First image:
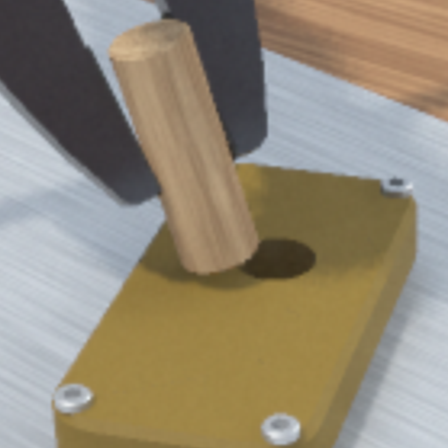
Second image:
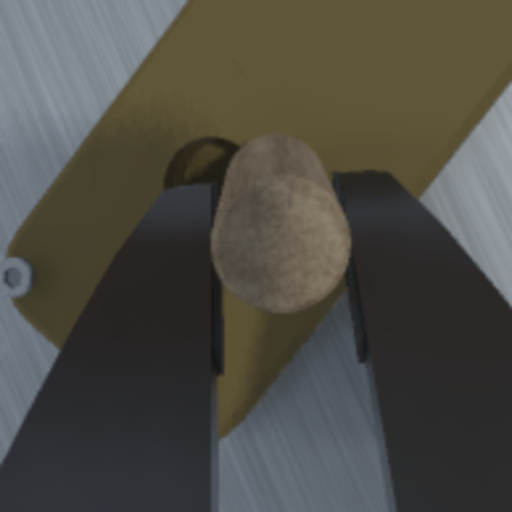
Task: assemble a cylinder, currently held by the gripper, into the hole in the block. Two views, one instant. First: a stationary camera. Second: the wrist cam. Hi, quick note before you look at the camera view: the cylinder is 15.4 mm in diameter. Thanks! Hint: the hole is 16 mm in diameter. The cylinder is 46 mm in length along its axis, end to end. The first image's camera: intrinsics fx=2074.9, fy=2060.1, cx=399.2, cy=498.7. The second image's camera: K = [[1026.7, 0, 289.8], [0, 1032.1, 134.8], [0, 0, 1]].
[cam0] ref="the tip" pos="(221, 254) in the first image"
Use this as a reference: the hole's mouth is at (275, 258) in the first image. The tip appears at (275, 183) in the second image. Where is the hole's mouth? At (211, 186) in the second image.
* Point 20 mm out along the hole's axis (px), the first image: (273, 169)
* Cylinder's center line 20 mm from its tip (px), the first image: (190, 164)
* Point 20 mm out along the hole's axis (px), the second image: (173, 189)
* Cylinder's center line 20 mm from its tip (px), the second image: (277, 205)
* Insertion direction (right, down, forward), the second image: [0.19, 0.03, 0.98]
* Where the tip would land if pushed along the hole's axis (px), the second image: (281, 183)
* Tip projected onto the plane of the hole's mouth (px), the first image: (222, 273)

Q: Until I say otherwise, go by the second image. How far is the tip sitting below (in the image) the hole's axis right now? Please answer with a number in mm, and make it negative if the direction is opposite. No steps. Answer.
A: -0.6

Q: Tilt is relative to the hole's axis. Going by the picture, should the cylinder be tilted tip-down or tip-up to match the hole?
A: tip-down

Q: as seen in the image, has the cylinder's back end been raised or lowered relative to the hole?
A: it's been lowered.

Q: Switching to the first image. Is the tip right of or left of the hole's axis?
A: Left

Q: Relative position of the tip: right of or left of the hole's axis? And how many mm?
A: 10.5 mm left

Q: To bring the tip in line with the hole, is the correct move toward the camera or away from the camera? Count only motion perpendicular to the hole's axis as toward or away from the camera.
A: Away

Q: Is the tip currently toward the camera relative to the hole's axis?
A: Yes
